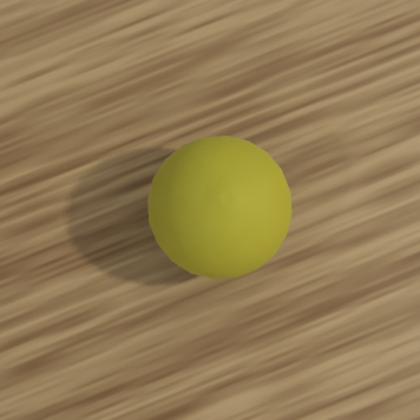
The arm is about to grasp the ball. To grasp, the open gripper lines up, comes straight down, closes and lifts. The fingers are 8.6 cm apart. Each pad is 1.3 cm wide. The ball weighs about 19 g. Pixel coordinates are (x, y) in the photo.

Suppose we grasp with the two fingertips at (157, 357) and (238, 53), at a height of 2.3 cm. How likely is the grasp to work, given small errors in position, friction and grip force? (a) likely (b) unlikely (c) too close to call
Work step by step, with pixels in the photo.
Way in: clear.
The fingers overlap it by 1.6 cm from their tips.
Width at the pads: 3.7 cm
Once gripped, the pads press on it about 10° from head-on.
Weight: about 19 g
Center of mass: (219, 207), 0.6 cm horizontally from the middle of where it's gripped
The pads can hold that.
Answer: a
